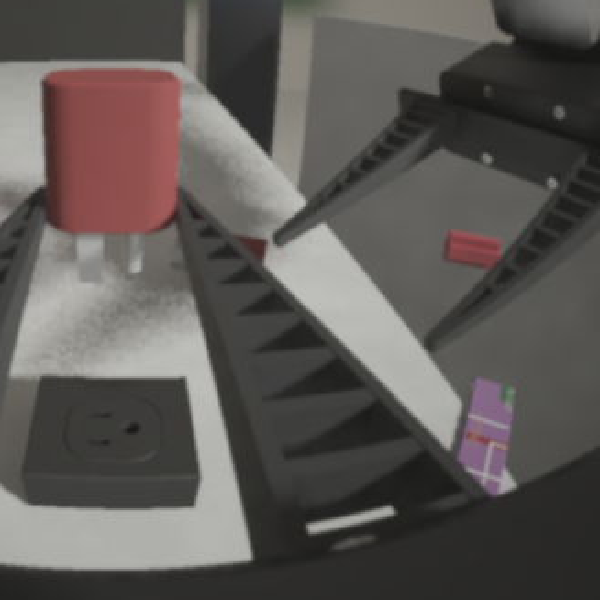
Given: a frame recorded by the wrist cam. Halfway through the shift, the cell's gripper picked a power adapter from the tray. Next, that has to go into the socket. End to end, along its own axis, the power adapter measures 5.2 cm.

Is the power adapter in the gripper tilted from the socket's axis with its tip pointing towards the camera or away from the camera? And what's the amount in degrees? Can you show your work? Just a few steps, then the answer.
If it were straight, the power adapter would be seen about 59° from end-on
It's seen about 59° from end-on
Its rear end leans 59 - 59 = 0°
So: 0°
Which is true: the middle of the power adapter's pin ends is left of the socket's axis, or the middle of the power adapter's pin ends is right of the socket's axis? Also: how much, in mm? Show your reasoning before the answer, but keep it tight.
Tip at (110, 269), socket at (113, 427)
Gap along the axis ≈ 64.2 mm
Pushed straight in, it lands at (110, 427)
Its miss has a component of 2.9 px left
Scale that way ≈ 2.95 px/mm
Offset = 2.9 / 2.95 = 1.0 mm
So: Left, 1.0 mm
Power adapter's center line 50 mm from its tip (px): (110, 84)
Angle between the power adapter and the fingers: 89°
